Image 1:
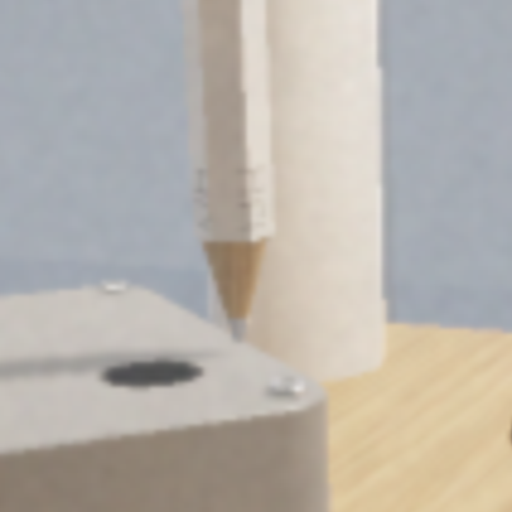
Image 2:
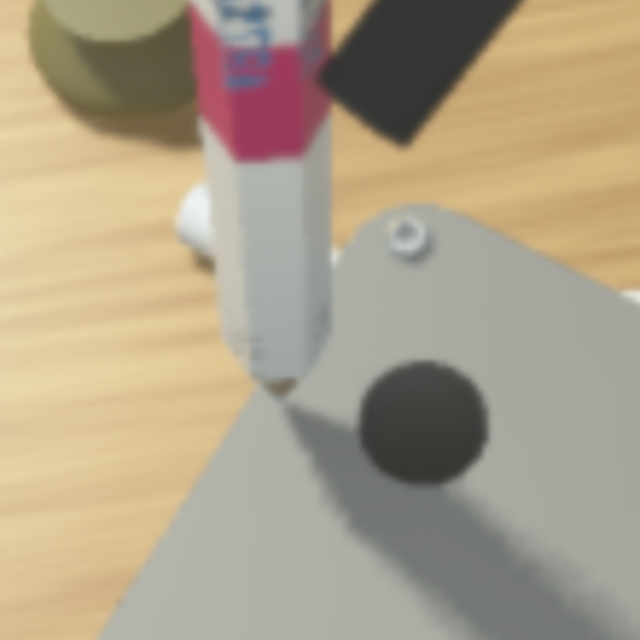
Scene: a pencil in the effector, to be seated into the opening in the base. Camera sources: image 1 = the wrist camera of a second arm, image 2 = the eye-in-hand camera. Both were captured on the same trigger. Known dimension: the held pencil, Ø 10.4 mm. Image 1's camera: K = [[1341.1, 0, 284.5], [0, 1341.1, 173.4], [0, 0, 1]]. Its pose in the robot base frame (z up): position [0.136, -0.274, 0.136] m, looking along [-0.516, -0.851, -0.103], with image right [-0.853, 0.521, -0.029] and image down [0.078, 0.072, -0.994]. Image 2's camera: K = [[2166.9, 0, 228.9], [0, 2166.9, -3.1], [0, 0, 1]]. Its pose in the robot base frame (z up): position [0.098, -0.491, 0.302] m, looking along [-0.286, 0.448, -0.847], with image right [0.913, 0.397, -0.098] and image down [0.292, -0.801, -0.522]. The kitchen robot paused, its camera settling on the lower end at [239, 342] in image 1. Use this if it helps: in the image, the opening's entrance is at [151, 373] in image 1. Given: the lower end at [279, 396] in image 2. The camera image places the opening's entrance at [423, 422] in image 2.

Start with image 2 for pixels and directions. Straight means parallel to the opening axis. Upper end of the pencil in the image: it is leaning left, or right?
right
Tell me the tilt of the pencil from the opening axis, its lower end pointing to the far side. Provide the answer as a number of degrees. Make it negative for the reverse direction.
-1.4
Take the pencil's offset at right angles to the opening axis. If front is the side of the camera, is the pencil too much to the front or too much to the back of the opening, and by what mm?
Too much to the back, 4 mm.
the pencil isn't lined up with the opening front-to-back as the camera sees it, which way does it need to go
forward, toward the camera
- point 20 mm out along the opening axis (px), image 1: [144, 212]
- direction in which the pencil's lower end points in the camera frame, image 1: [0.04, 0.98, 0.17]
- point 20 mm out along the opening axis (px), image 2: [418, 344]
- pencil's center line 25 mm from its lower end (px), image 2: [274, 286]
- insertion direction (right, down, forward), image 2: [0.10, 0.52, 0.85]
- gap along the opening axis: 1 mm
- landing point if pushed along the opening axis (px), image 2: [280, 400]
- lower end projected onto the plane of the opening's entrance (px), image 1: [239, 352]
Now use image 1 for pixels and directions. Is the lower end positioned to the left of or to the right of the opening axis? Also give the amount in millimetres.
11 mm right
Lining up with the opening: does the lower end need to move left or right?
left
